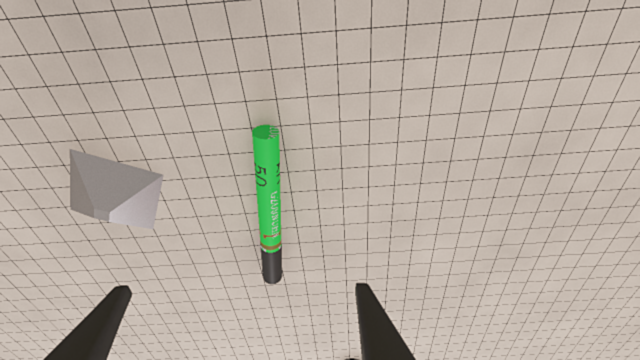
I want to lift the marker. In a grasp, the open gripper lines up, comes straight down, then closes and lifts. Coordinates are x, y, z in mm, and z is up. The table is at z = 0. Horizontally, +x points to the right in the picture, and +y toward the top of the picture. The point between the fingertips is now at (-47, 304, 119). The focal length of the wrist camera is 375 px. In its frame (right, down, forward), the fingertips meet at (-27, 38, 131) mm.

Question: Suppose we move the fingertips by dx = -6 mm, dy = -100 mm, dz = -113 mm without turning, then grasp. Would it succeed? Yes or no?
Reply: Yes

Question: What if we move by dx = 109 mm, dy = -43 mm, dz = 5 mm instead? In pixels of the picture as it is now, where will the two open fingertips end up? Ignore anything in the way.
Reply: (424, 356) and (610, 353)
